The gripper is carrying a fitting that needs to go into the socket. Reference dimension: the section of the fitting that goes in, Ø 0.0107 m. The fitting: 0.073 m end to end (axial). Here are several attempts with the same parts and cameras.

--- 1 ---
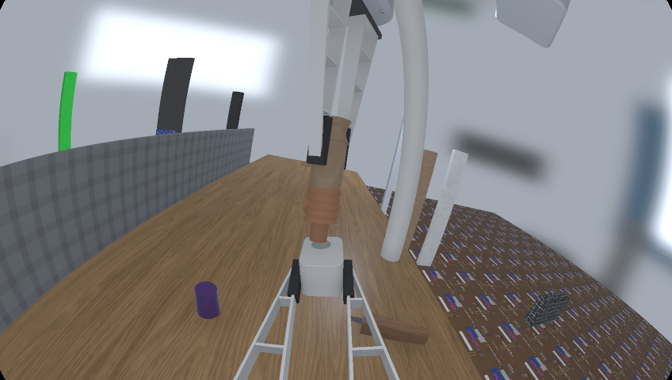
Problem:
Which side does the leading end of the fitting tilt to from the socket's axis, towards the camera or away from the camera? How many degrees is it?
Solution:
Towards, 13.1°
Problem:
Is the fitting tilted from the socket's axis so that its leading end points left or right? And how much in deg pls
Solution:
Left, 8.7°
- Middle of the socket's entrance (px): [321, 244]
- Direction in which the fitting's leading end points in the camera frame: [-0.13, 0.99, 0.05]

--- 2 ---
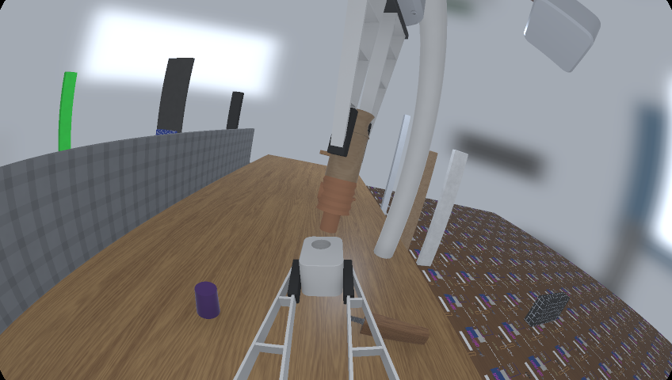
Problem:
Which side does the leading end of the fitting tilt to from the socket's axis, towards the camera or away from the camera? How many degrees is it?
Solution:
Towards, 10.9°
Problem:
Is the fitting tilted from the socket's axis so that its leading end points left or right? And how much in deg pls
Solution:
Left, 14.7°
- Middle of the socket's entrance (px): [321, 244]
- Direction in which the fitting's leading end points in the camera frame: [-0.24, 0.97, 0.08]

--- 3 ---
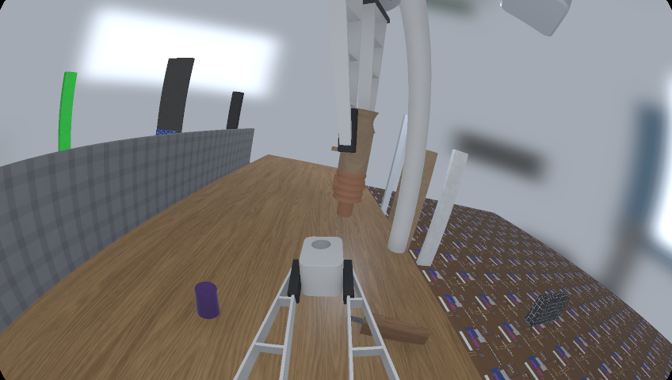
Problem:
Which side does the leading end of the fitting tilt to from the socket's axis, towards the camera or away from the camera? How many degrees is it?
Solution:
Away, 0.7°
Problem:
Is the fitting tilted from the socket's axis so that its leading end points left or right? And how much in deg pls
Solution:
Left, 9.1°
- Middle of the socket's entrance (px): [321, 244]
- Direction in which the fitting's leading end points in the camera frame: [-0.16, 0.94, 0.29]

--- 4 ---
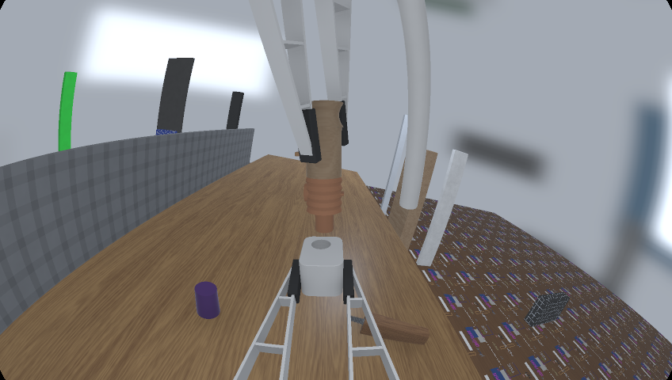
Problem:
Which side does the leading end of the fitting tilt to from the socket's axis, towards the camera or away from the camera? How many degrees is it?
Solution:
Towards, 3.7°
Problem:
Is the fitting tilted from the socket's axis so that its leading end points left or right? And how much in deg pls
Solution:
Left, 0.4°
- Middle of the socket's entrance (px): [321, 244]
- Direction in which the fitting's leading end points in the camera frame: [0.00, 0.97, 0.22]

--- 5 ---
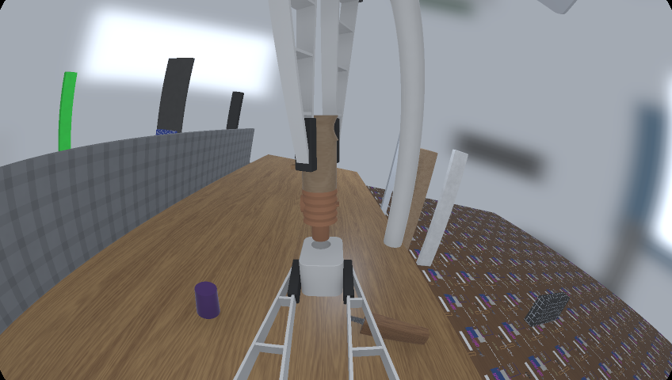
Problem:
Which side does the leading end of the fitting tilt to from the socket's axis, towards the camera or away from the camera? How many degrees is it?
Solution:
0.0°
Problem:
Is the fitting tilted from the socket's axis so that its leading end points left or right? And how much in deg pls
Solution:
0.0°
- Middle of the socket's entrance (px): [321, 244]
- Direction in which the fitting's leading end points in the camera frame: [0.00, 0.96, 0.29]

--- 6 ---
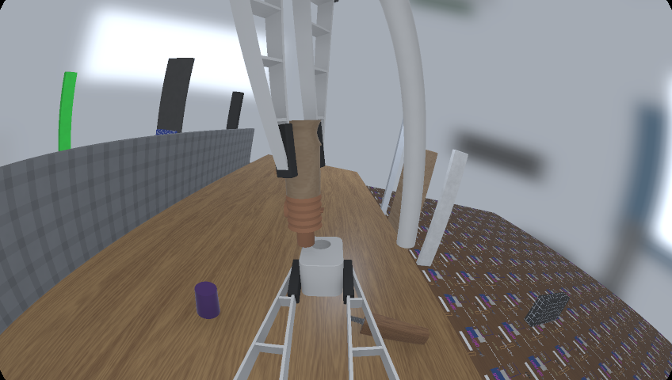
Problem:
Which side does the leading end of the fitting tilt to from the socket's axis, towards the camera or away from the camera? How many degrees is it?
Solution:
0.0°
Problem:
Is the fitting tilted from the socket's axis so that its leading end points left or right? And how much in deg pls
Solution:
0.0°
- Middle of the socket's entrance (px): [321, 244]
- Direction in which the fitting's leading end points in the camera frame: [0.00, 0.96, 0.29]

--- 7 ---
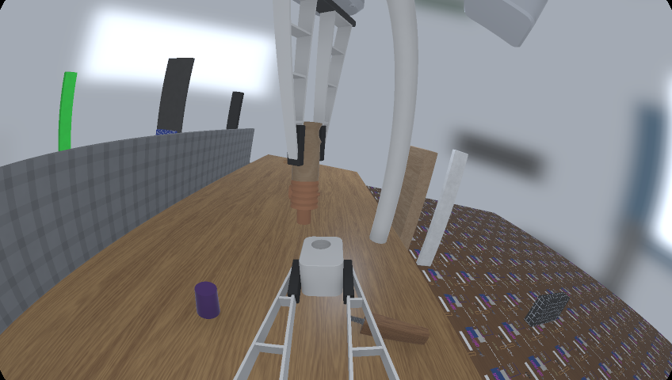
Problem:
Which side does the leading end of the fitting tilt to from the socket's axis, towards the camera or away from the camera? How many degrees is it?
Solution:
Towards, 6.2°
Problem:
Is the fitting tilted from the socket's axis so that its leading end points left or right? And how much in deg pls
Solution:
Left, 4.0°
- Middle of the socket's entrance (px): [321, 244]
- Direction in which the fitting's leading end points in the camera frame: [-0.06, 0.98, 0.18]

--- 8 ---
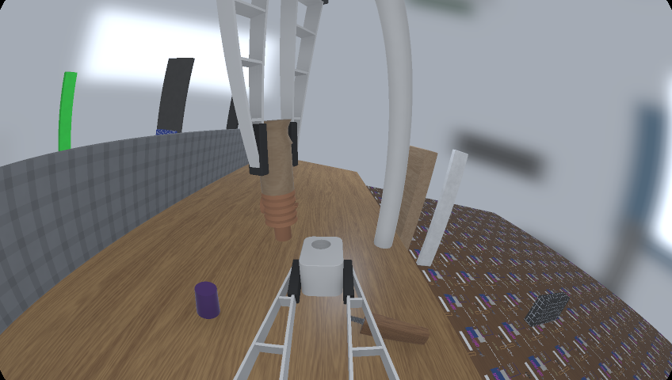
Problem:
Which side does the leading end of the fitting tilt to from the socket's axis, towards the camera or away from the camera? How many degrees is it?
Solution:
Away, 2.0°
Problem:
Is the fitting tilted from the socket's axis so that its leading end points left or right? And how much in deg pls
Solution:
Right, 1.5°
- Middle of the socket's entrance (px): [321, 244]
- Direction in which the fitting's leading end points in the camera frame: [0.02, 0.95, 0.32]
